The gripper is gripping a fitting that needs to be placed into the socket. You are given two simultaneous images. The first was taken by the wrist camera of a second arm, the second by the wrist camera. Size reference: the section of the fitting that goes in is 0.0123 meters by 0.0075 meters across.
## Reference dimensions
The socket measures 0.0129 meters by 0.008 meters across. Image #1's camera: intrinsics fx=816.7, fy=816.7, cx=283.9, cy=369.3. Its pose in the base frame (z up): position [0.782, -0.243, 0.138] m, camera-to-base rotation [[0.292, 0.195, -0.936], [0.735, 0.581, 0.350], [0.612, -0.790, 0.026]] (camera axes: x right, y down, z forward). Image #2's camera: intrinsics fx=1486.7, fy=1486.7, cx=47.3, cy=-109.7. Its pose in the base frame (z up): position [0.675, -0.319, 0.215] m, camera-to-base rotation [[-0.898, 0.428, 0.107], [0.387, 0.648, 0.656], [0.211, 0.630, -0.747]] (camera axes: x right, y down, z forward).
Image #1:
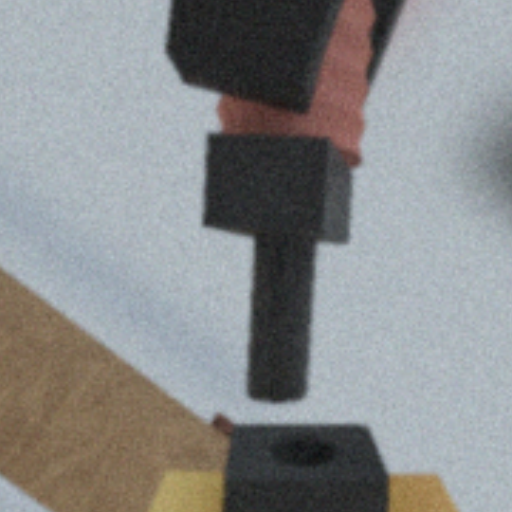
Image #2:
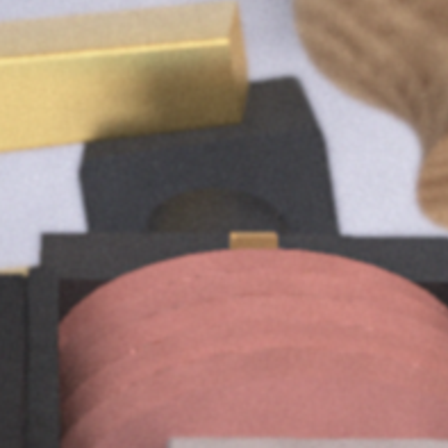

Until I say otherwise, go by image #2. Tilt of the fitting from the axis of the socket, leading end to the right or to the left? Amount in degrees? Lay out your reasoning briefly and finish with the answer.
Leading end at (213, 226)
30 mm back along its center line: (263, 374)
If it were straight, that would be at (227, 358)
The difference has a component of 34.4 px to the right
At about 14.54 px/mm, that's 34.4 / 14.54 = 2.4 mm
Its back end leans asin(2.4 / 30) = 5° that way, so its leading end points to the left
Answer: 5° left

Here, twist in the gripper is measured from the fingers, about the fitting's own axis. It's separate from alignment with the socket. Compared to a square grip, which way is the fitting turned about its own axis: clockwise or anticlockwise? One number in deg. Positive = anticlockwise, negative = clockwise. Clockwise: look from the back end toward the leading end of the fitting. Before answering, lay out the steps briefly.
Across its leading end, its midline runs from (149, 225) to (278, 227)
Square in the fingers, that would run from (149, 225) to (278, 227)
So it's rolled about 0°
Answer: 0

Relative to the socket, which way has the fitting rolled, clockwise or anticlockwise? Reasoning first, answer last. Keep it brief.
Across its leading end, its midline runs from (149, 225) to (278, 227)
Matched to the socket, that would run from (150, 236) to (277, 216)
So it's rolled about 10° clockwise
Answer: clockwise

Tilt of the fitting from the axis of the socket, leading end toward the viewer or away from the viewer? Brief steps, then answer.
If it were straight, the fitting would be seen about 17° from end-on
It's seen about 20° from end-on
Its back end leans 20 - 17 = 3° away from the viewer, so its leading end points toward the viewer
Answer: toward

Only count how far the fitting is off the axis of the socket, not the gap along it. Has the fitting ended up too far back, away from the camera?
No
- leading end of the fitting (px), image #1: (276, 395)
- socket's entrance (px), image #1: (303, 448)
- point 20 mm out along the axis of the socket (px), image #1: (306, 287)
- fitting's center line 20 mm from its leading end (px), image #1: (286, 230)
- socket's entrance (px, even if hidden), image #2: (214, 240)
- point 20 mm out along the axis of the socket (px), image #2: (221, 318)
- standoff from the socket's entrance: 6.7 mm
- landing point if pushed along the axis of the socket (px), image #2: (211, 204)
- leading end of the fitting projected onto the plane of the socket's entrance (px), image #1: (276, 448)
